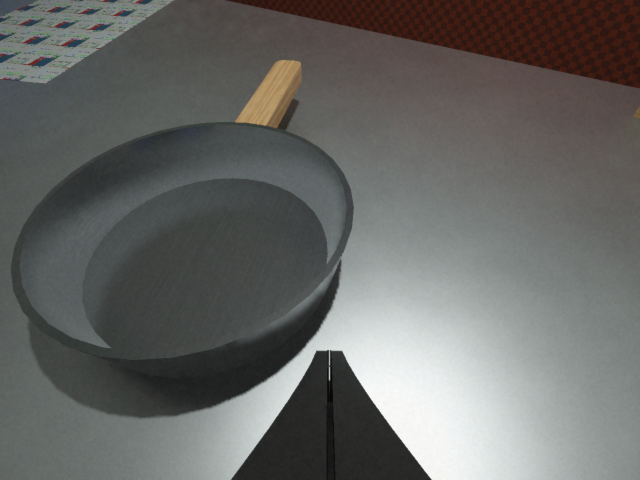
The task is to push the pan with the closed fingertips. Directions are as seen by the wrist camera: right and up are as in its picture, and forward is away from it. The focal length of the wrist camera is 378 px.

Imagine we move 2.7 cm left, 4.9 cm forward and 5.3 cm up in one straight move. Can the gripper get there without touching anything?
No

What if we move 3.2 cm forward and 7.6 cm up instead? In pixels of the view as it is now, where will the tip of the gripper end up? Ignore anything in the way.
(327, 195)
